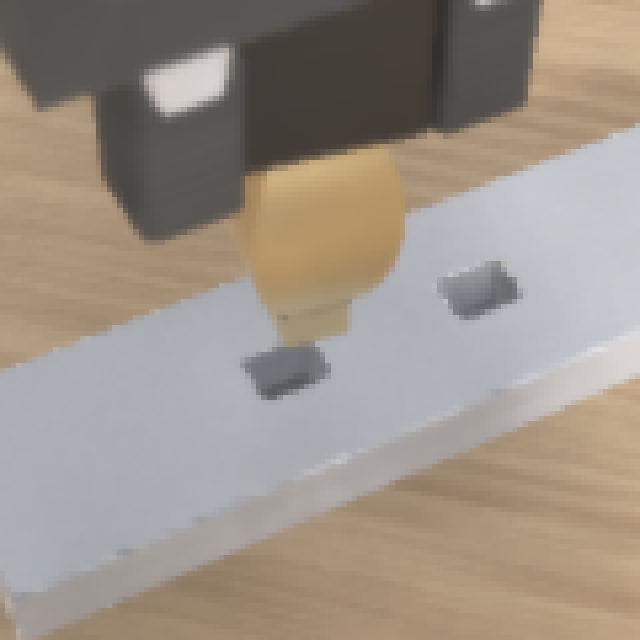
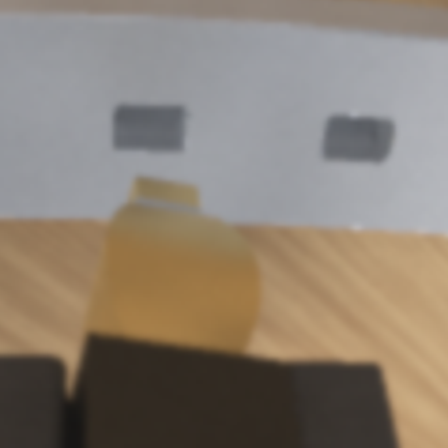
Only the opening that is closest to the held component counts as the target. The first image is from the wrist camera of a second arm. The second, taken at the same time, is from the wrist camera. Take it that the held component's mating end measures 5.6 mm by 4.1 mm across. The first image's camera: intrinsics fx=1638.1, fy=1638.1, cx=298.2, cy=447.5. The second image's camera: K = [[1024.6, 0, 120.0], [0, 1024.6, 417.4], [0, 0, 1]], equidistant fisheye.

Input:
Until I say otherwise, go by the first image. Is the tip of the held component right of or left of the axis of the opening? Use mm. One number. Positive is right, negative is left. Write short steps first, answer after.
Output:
Tip at (309, 323), opening at (287, 367)
Gap along the axis ≈ 7.2 mm
Pushed straight in, it lands at (308, 381)
Its miss has a component of 21.6 px right
Scale that way ≈ 12.11 px/mm
Offset = 21.6 / 12.11 = 1.8 mm
=> 1.8
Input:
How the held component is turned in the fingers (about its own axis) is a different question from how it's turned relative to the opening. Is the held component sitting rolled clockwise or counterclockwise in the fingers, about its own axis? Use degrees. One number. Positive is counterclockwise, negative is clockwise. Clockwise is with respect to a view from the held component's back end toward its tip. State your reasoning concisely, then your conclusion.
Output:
Across its tip, its midline runs from (275, 331) to (342, 314)
Square in the fingers, that would run from (277, 335) to (340, 310)
So it's rolled about 10° clockwise
=> -10
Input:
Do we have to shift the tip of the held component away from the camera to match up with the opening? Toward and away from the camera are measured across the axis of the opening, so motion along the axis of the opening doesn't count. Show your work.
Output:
The first image: tip at (309, 323), opening at (287, 367)
The second image: tip at (161, 198), opening at (149, 129)
Let g be the gap along the axis, d the offset away from the first image's camera, and s the offset to the right in the first image
s ≈ 1.8 mm
In the first image it looks 3.5 mm out along the axis: 0.64 g + 0.77 d - 0.01 s = 3.5
In the second image it looks 5.8 mm out along the axis: 0.55 g - 0.69 d + 0.47 s = 5.8
Solving: g = 7.2 mm, d = -1.4 mm
=> yes
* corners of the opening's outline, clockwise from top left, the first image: (239, 361), (307, 334), (335, 373), (266, 402)
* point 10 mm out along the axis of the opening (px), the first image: (286, 284)
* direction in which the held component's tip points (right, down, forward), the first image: [0.00, 0.60, 0.80]
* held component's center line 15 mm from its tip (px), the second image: (170, 323)
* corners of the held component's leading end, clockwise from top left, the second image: (134, 173), (200, 185), (187, 222), (123, 212)
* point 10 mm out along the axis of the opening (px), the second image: (153, 197)
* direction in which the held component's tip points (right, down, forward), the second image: [-0.01, -0.76, 0.65]
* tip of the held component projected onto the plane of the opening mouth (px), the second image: (158, 150)
